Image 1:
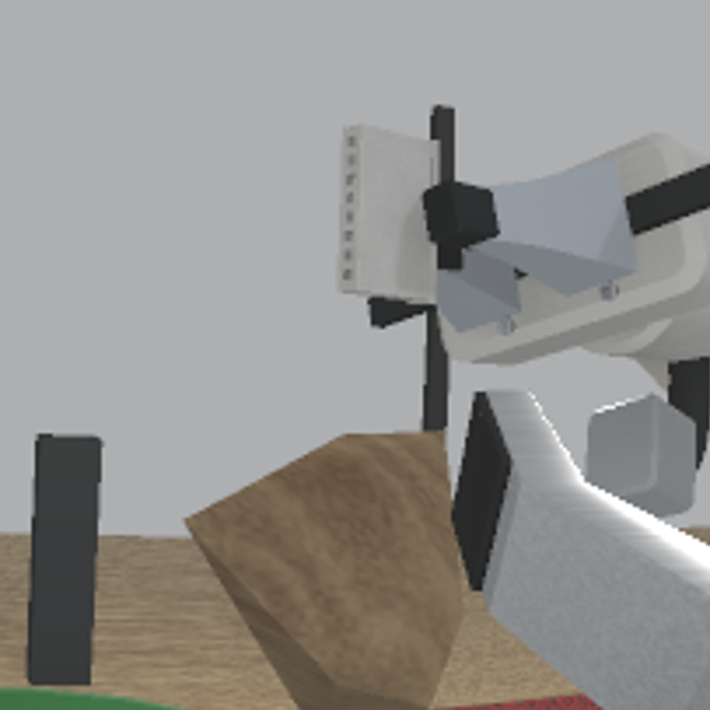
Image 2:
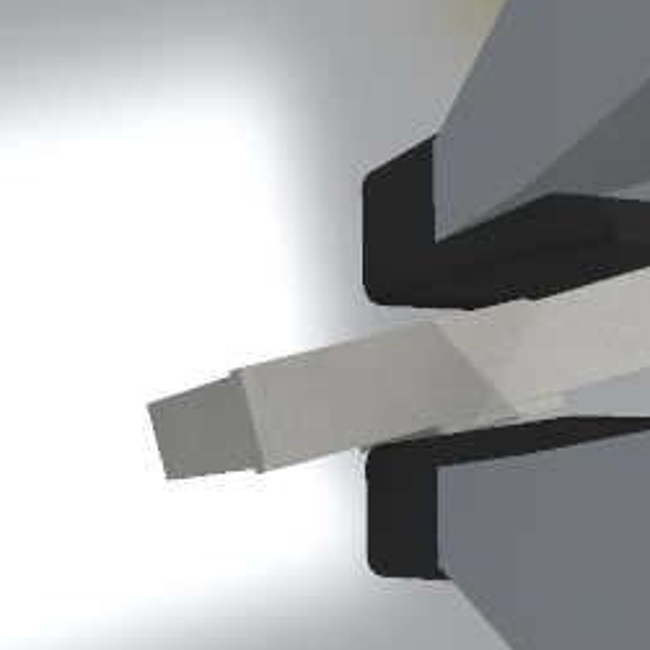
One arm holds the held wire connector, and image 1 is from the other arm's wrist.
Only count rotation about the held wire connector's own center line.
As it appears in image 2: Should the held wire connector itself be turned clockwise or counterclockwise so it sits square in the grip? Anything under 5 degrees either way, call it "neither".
Clockwise
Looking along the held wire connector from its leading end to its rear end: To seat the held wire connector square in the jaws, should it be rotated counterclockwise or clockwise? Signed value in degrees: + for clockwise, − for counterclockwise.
-14
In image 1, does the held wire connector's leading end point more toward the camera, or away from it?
Toward
